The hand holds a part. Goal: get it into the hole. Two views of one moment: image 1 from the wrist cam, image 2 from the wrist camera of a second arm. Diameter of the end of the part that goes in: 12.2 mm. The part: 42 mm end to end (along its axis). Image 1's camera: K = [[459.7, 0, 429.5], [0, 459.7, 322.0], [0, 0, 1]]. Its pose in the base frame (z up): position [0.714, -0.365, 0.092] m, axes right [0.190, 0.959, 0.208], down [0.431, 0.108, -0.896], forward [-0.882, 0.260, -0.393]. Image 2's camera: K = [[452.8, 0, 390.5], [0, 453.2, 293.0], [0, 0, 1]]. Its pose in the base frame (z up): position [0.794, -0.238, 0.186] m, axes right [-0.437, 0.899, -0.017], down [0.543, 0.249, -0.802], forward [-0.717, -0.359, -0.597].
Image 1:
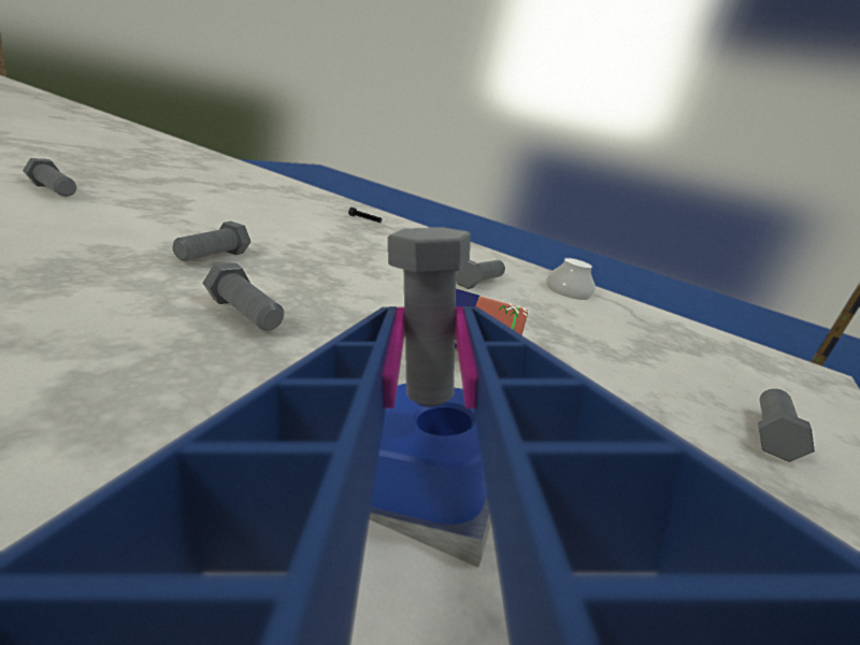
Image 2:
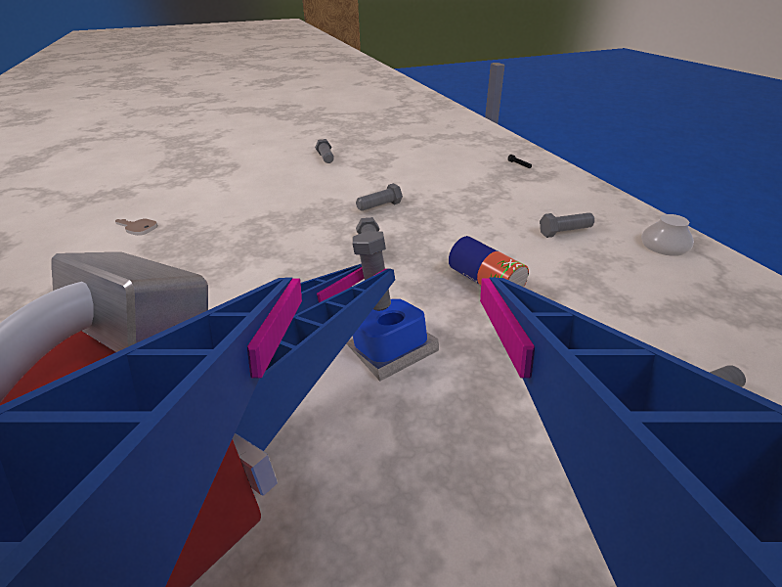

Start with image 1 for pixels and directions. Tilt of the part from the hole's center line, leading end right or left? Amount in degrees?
0°
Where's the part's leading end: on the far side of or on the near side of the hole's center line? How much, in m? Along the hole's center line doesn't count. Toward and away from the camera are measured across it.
0.0025 m to the near side
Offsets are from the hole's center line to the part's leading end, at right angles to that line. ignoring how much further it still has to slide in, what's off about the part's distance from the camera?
it's too close
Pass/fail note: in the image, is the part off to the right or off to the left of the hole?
Off to the left
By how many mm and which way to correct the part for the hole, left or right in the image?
3.7 mm right
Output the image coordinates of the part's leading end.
(430, 398)
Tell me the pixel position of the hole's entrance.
(444, 417)
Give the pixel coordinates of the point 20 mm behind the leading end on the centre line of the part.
(429, 325)
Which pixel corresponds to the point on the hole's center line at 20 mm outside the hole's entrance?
(445, 348)
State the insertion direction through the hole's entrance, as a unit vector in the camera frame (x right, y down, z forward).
[0.00, 0.94, 0.34]
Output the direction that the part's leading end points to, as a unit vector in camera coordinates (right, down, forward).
[0.00, 0.94, 0.35]
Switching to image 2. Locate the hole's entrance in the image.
(390, 317)
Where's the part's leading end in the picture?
(380, 307)
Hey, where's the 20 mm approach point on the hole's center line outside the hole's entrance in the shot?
(385, 285)
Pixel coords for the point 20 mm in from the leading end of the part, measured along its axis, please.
(374, 275)
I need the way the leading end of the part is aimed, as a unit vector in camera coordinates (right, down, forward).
[0.15, 0.88, 0.44]
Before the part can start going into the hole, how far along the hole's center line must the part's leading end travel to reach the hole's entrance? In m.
0.0071 m
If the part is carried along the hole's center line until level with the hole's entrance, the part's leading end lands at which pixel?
(382, 318)
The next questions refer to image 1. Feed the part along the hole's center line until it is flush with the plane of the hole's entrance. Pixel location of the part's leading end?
(430, 422)
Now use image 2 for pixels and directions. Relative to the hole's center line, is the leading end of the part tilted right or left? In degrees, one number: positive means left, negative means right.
-1
